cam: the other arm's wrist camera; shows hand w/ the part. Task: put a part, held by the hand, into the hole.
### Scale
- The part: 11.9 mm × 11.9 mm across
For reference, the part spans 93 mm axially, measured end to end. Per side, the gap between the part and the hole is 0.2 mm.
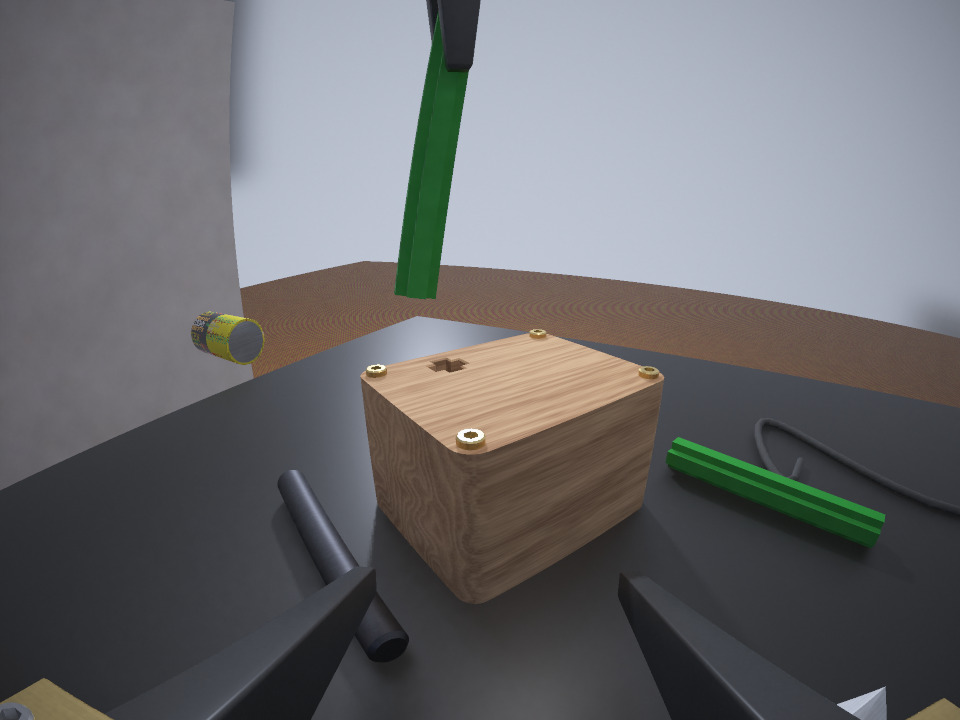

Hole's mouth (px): (447, 364)
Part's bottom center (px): (414, 296)
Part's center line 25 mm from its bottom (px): (425, 211)
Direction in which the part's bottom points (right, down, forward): [-0.14, 0.96, 0.23]
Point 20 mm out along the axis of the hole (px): (445, 305)
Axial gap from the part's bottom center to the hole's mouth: 25.5 mm
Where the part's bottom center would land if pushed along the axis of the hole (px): (418, 376)
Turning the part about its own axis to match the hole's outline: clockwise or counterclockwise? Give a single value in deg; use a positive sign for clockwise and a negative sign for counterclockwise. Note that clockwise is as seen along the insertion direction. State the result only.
-22
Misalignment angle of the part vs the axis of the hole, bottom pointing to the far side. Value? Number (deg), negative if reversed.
-5
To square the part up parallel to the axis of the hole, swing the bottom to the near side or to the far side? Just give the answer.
Far side
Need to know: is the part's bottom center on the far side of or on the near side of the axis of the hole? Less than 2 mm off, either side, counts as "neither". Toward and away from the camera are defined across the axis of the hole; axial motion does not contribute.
Near side
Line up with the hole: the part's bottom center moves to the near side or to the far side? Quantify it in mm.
9.7 mm to the far side
